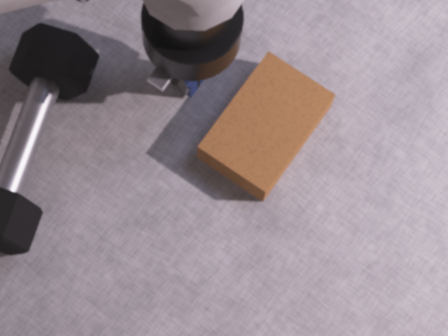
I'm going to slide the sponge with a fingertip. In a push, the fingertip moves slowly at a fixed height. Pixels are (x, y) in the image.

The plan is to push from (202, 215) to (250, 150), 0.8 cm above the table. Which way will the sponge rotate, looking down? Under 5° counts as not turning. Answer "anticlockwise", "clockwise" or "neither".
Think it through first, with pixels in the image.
In the image, it goes mostly up.
The center of mass is at (265, 126).
The push's line passes through the center of mass.
Pushing up, through the center of mass, slides it with almost no turn.
Answer: neither
